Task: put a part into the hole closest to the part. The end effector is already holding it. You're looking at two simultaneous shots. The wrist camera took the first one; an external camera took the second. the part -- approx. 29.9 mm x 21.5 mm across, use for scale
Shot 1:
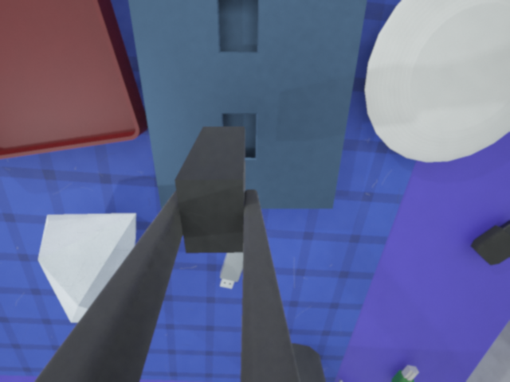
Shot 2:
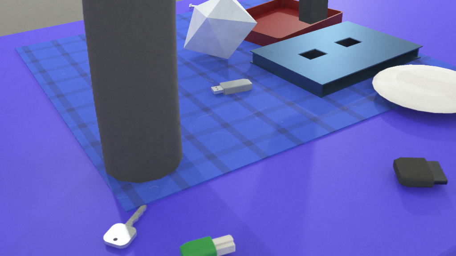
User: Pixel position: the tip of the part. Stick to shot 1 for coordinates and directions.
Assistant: x=225, y=153
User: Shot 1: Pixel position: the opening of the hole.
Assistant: x=239, y=137
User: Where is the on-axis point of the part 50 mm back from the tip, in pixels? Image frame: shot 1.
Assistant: x=215, y=201
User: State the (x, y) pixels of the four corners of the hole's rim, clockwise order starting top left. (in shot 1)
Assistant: x=222, y=114, x=256, y=114, x=255, y=158, x=224, y=158
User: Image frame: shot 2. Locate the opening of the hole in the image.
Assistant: x=312, y=53
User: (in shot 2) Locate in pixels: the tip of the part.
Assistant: x=312, y=19
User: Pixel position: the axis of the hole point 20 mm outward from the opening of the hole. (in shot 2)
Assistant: x=313, y=39
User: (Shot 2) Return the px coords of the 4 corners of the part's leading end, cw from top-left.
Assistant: x=298, y=20, x=315, y=14, x=327, y=18, x=310, y=24
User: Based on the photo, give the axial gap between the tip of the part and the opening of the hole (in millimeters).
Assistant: 44.9 mm
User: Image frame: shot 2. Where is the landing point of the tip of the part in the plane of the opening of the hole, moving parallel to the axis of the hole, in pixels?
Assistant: x=310, y=51
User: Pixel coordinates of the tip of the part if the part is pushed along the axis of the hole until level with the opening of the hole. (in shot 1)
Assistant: x=229, y=133
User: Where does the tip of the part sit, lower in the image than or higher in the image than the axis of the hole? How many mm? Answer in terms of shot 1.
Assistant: Higher, 2.7 mm
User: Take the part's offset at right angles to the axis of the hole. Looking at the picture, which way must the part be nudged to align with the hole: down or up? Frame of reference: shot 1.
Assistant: Down
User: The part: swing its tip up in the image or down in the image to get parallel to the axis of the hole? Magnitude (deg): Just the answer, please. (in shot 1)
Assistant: Down, 2°
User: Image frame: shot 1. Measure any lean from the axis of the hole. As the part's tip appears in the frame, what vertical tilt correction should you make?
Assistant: Tip tilted down
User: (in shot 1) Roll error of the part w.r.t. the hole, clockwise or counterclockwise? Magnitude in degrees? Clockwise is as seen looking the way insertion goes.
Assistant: Counterclockwise, 1°
